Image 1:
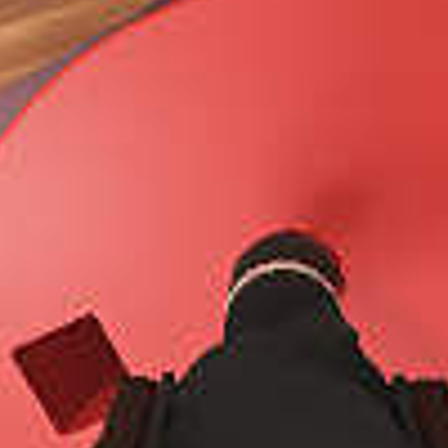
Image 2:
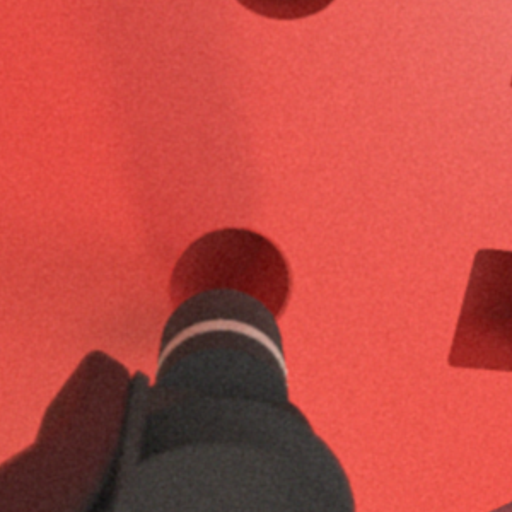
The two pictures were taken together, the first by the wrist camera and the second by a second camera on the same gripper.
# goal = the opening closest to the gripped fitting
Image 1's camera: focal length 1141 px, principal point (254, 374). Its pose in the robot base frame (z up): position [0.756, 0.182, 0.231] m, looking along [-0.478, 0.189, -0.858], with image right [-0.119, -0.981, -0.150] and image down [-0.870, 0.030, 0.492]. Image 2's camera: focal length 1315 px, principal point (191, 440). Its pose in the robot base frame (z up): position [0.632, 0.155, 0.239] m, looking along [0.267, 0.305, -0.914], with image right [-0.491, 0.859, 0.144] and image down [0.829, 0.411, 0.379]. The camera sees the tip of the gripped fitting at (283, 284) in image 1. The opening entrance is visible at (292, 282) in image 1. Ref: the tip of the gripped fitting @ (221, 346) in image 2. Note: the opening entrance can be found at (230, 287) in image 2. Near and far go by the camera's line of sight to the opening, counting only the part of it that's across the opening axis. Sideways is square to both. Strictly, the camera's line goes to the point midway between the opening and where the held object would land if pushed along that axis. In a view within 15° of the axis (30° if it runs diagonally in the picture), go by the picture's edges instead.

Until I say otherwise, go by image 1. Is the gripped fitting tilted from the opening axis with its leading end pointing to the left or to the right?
left
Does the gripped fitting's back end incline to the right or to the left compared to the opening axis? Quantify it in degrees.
8.9° right
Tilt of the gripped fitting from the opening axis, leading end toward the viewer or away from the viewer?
away
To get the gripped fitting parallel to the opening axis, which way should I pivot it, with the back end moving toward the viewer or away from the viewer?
away
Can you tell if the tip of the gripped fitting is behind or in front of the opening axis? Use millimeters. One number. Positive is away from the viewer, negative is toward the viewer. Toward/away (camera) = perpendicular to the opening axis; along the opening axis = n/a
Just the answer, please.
-4.9
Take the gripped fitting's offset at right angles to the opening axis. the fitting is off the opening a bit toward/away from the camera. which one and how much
toward, 4.9 mm
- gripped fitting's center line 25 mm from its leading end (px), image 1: (283, 336)
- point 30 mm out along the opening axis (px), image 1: (261, 340)
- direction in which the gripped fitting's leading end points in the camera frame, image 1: [0.02, -0.40, 0.92]
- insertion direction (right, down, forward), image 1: [0.20, -0.40, 0.89]
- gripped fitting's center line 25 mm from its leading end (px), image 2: (220, 406)
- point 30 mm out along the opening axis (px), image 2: (262, 365)
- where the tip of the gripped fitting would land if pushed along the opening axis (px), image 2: (207, 307)
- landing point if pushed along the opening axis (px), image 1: (297, 257)
